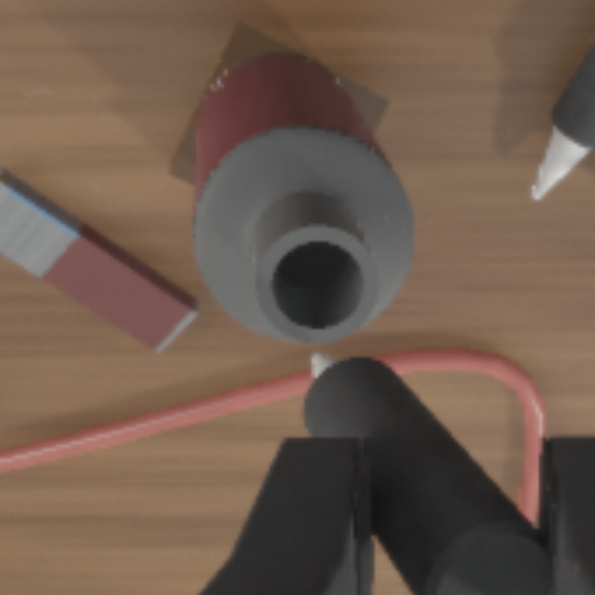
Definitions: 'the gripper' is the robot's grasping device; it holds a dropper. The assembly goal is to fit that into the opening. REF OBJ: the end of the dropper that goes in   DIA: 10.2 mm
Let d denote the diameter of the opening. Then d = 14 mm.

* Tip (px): x=318, y=358
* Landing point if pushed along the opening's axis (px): x=318, y=358
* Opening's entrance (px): x=318, y=285
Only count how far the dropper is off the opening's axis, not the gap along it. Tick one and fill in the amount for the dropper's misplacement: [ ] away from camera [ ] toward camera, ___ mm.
Away from camera, 11.6 mm
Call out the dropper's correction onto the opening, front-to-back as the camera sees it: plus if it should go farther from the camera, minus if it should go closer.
-11.6 mm
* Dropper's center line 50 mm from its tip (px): x=427, y=501
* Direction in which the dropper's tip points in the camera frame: [-0.37, -0.40, 0.84]
